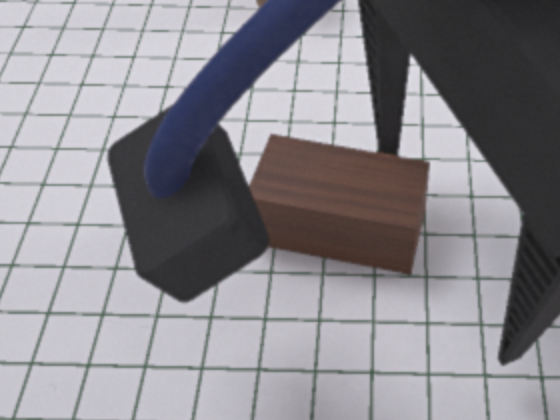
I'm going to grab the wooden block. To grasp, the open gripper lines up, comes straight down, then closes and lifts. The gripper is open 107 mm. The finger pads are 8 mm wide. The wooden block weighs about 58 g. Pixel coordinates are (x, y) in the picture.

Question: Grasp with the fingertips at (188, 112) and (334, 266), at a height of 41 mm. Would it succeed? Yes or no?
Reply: No
